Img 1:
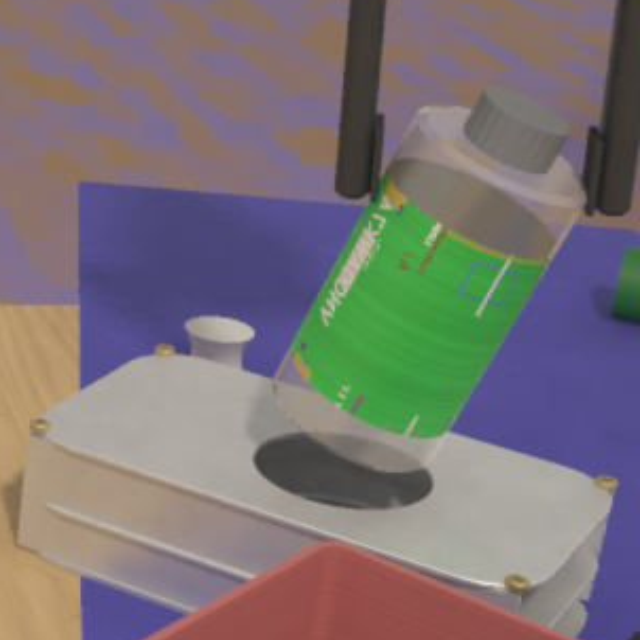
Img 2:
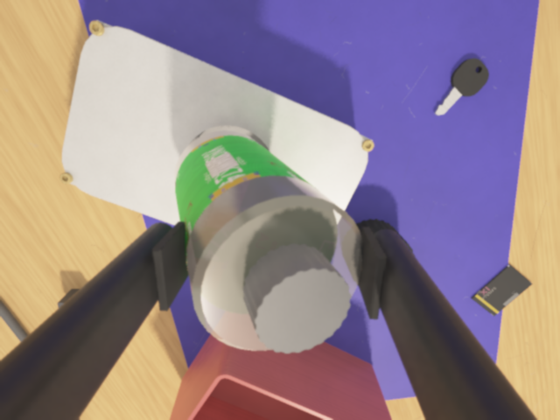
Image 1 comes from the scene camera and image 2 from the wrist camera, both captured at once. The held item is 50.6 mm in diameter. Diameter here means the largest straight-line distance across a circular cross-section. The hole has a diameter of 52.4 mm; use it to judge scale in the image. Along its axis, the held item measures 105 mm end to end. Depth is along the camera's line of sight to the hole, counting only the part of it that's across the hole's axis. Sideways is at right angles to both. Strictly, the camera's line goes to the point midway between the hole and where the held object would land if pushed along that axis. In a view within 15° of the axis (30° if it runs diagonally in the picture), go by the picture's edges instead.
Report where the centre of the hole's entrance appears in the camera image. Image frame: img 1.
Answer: (342, 469)
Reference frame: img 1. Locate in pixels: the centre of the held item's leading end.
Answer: (349, 422)
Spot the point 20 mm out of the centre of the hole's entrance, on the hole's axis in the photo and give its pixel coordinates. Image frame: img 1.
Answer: (353, 406)
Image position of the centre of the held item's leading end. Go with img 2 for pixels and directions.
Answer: (224, 179)
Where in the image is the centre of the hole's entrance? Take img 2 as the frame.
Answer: (228, 173)
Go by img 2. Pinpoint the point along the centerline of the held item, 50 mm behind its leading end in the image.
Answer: (249, 219)
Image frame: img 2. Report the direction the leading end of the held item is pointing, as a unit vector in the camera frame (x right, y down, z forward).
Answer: [-0.33, -0.39, 0.86]
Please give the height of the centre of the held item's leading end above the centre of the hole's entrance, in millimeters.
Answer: 14.9 mm
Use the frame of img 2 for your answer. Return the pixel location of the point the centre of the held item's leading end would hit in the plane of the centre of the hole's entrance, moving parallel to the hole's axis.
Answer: (228, 172)
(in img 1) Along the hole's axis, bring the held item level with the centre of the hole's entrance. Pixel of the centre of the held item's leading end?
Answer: (342, 468)
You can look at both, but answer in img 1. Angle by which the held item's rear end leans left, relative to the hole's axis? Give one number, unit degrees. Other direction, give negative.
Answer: -18
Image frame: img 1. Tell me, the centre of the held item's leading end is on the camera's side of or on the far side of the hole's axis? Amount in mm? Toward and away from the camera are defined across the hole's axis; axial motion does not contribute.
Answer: far side, 0.5 mm
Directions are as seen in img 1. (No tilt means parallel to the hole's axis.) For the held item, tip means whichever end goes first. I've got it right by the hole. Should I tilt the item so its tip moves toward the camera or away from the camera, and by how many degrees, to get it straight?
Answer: Tip toward the camera, 3°
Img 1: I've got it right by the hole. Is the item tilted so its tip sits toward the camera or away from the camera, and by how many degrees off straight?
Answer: Tip away from the camera, 3°
